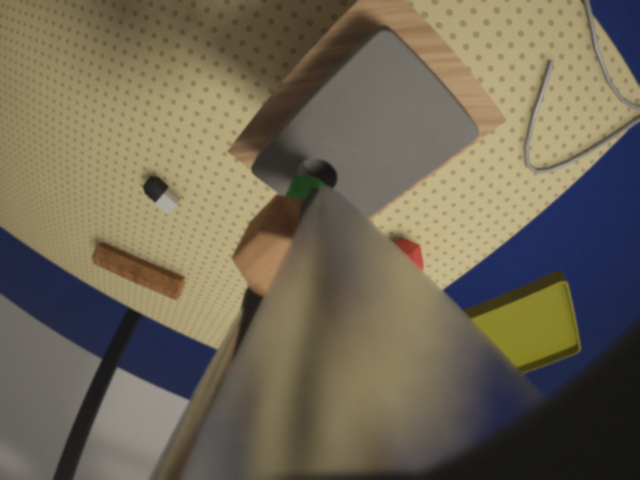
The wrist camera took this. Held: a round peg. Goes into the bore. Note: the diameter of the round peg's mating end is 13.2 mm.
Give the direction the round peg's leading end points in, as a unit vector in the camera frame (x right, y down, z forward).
[0.15, -0.64, 0.75]
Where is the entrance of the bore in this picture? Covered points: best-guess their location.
[316, 177]
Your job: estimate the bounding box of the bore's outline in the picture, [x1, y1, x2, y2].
[296, 158, 337, 194]
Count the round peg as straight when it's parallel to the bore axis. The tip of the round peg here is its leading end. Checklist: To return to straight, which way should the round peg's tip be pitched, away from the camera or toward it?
The tip should be pitched 3° toward the camera.
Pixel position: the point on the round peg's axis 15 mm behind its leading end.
[298, 218]
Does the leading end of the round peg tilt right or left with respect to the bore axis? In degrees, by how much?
2° right
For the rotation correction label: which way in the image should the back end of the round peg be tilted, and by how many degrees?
Right, 2°
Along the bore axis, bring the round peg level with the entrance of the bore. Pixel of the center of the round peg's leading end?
[313, 175]
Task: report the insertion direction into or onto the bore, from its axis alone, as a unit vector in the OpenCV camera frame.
[0.14, -0.68, 0.72]
